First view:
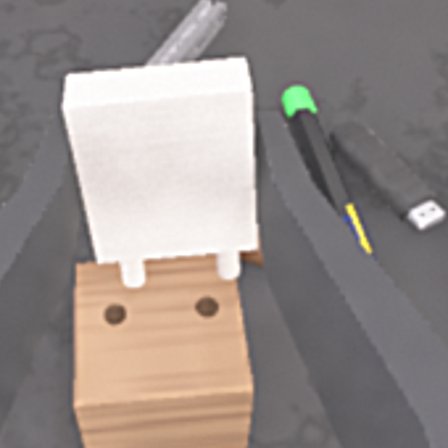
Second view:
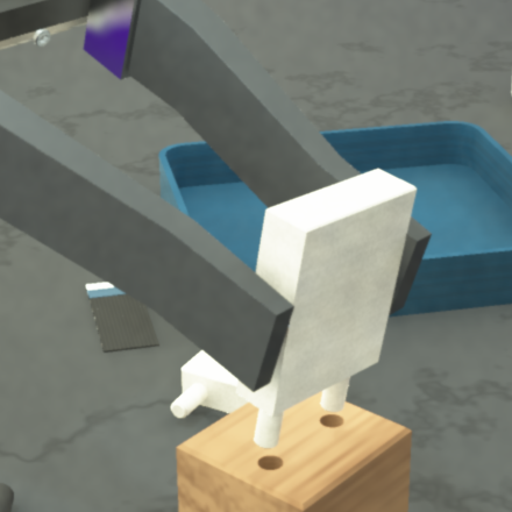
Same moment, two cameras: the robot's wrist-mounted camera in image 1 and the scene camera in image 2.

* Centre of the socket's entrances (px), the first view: (161, 310)
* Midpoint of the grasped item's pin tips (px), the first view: (181, 276)
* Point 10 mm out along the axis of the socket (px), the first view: (159, 288)
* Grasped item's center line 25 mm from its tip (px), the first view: (171, 200)
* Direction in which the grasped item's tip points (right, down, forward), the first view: [0.10, 0.80, 0.60]
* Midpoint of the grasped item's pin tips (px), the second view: (299, 424)
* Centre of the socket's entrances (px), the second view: (302, 441)
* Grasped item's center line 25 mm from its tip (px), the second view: (318, 330)
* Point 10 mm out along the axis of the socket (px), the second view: (302, 404)
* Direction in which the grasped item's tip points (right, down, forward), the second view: [-0.14, 0.87, 0.47]
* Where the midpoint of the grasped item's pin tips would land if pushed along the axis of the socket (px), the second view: (299, 457)
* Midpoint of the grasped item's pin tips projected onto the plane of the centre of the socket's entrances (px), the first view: (181, 295)

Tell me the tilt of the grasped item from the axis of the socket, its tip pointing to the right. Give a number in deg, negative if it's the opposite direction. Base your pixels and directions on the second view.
-8.9

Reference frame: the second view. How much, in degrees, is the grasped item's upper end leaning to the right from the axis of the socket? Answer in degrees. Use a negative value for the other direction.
8.9

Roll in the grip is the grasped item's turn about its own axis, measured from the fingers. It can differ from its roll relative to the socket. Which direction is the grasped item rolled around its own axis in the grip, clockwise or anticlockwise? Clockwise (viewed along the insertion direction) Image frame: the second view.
Anticlockwise

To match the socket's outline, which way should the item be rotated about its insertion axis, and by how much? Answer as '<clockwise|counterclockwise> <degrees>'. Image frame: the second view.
counterclockwise 2.1

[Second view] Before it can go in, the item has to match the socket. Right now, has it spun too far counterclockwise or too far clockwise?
clockwise

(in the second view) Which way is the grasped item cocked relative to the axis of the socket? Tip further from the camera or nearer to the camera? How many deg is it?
2.7° further

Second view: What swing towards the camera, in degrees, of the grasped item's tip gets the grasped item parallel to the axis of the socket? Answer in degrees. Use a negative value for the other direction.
2.7

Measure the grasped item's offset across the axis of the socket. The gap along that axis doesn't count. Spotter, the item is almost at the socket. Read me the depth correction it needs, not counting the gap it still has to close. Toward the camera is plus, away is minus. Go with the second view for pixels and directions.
-7 mm

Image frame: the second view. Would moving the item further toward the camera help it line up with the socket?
No
